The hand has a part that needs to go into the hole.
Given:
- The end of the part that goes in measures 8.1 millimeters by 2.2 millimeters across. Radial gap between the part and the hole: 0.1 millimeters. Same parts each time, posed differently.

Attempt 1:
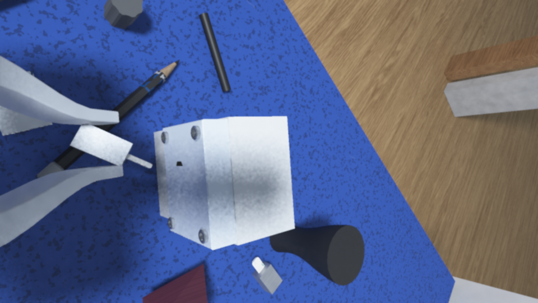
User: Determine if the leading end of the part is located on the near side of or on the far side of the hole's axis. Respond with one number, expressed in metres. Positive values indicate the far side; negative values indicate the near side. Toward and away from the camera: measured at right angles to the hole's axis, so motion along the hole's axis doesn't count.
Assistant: -0.001
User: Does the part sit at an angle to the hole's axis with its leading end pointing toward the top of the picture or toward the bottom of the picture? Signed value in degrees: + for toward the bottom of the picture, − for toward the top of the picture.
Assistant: +30.5
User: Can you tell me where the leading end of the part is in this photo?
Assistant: (151, 166)
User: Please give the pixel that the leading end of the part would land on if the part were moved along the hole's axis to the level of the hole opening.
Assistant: (180, 163)

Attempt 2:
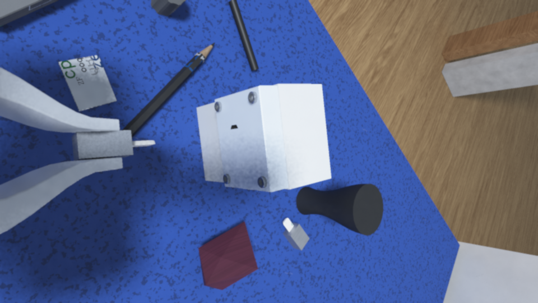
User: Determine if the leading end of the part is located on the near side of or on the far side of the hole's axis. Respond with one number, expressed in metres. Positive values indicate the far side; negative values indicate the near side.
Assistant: -0.005
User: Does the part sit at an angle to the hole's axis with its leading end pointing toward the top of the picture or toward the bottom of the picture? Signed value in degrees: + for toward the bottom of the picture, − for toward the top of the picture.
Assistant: +3.0
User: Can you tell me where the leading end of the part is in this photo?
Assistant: (152, 142)
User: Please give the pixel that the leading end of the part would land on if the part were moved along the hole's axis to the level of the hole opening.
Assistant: (239, 133)

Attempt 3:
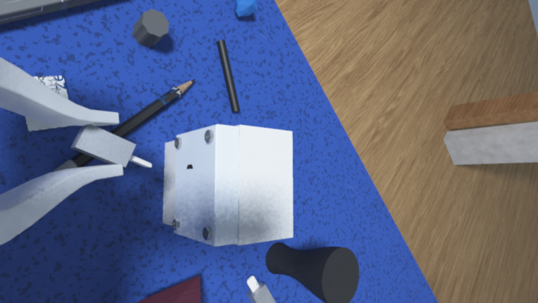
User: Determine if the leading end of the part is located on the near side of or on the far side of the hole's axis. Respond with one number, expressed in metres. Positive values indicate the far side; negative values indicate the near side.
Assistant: -0.004
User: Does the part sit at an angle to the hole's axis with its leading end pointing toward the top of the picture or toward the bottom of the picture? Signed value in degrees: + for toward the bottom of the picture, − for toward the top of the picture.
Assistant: +21.3
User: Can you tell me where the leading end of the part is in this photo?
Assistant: (149, 165)
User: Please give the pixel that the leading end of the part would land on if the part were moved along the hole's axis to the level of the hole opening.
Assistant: (193, 166)

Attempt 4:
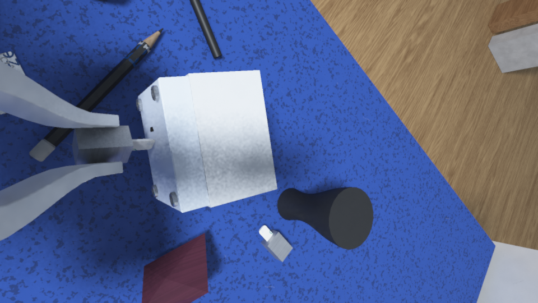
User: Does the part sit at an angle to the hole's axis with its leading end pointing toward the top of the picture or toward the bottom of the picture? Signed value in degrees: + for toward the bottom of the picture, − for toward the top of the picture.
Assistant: +5.6
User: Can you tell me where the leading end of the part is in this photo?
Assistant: (152, 143)
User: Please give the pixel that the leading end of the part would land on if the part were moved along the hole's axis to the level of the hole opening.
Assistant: (154, 142)

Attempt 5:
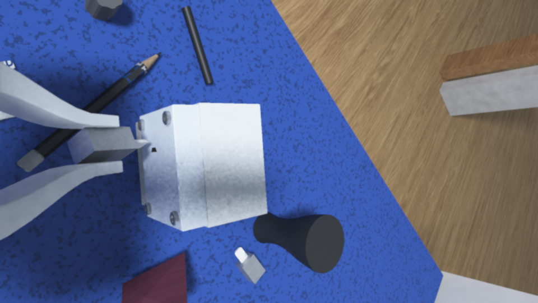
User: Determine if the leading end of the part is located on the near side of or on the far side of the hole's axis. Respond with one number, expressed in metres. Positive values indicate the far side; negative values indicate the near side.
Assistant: 0.000
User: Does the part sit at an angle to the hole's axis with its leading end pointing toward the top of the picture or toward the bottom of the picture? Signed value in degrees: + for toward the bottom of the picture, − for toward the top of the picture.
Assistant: +0.3
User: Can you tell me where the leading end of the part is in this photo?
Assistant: (143, 143)
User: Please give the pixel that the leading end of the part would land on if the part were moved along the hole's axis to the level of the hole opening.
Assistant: (153, 142)

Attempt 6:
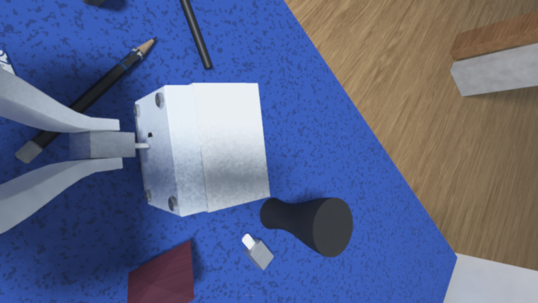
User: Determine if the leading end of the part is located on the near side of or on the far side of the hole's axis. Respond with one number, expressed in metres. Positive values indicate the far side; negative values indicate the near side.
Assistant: +0.003
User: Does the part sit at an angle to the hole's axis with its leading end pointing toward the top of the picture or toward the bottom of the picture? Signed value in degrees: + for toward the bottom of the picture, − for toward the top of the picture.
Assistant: +5.9
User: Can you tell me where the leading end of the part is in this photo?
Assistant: (144, 145)
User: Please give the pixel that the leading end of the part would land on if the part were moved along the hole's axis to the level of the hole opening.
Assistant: (149, 145)

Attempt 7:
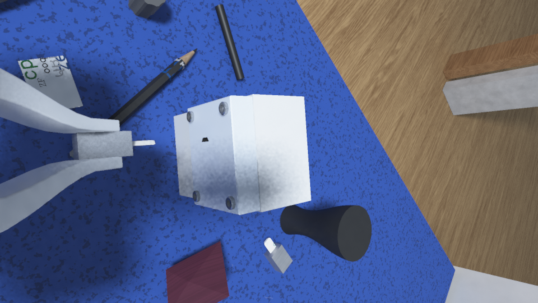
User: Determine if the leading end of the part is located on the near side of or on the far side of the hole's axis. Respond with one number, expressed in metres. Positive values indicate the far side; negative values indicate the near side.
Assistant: 0.000
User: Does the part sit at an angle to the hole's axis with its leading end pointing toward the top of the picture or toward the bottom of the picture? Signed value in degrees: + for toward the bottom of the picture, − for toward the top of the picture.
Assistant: 0.0
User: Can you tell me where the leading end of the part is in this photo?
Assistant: (152, 142)
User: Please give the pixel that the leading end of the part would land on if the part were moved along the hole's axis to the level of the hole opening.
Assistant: (205, 139)

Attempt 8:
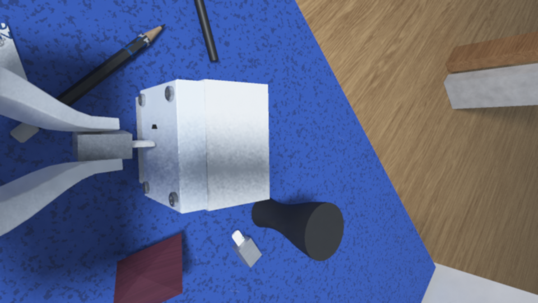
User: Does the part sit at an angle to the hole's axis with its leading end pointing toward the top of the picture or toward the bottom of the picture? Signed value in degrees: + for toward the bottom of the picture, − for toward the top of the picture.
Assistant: +0.7
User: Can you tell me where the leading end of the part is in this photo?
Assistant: (152, 143)
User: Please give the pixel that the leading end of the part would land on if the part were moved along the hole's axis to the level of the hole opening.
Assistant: (155, 142)
